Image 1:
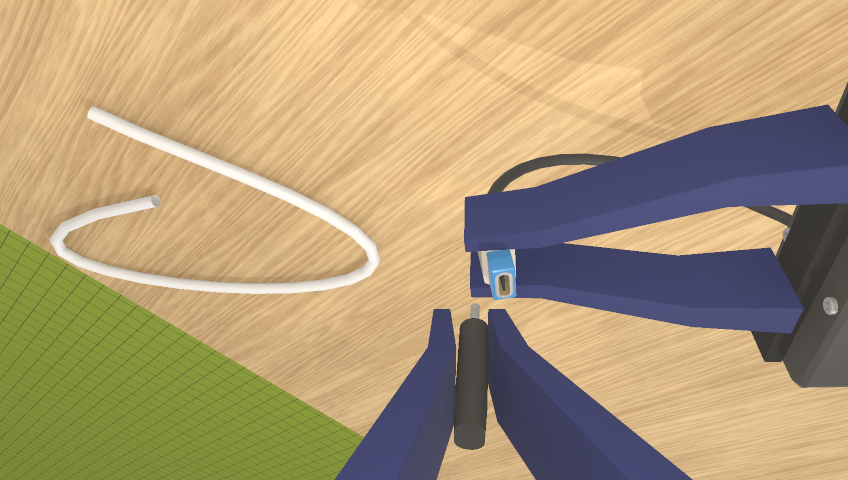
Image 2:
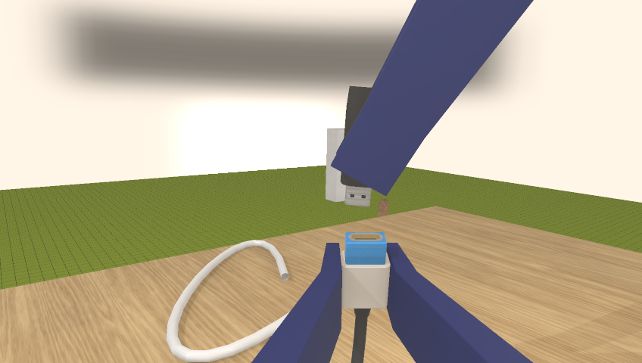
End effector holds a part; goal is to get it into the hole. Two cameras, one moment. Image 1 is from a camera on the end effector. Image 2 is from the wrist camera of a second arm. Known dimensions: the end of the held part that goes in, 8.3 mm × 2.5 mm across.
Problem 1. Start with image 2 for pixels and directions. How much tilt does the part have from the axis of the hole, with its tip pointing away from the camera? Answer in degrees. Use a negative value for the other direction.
-10
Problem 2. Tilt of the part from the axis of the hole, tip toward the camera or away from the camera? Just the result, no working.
Toward
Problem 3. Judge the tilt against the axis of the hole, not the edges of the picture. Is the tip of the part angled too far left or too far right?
Too far left
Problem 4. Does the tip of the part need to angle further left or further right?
Further right
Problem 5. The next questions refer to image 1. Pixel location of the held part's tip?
[475, 312]
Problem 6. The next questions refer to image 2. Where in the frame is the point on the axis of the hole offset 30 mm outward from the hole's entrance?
[370, 145]
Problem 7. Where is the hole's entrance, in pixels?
[365, 236]
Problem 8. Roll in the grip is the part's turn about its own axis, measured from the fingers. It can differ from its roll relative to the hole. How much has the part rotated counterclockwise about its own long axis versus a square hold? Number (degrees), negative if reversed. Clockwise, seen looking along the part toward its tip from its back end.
2
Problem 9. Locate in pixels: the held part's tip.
[357, 205]
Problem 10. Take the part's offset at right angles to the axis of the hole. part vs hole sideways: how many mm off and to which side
3 mm, left
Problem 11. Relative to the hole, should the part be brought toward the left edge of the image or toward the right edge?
It should be brought toward the right edge.
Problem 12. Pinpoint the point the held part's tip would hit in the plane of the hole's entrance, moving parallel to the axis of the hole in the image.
[356, 222]
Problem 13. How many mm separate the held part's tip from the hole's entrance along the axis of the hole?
6 mm
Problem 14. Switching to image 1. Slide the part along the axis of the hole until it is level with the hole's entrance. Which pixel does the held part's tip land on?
[471, 295]
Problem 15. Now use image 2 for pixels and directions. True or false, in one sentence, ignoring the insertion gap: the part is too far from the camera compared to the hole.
True, it is too far from the camera.
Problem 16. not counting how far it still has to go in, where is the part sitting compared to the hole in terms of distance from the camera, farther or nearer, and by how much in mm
farther, 9 mm
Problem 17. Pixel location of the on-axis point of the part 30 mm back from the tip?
[365, 113]
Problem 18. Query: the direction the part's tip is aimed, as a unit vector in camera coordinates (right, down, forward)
[-0.07, 0.97, 0.23]
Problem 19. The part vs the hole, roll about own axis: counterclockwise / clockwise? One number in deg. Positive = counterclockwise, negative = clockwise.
-6
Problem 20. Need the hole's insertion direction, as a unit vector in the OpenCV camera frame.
[0.00, 0.92, 0.39]
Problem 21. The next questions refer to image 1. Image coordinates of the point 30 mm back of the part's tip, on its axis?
[470, 406]
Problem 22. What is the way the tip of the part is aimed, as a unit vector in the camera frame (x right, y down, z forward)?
[0.10, -0.65, 0.76]
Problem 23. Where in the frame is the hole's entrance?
[504, 285]
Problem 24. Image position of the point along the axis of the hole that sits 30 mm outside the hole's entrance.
[527, 375]
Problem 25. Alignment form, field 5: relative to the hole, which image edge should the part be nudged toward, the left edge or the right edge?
Right edge
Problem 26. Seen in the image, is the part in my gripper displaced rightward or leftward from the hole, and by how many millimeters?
Leftward, 10 mm
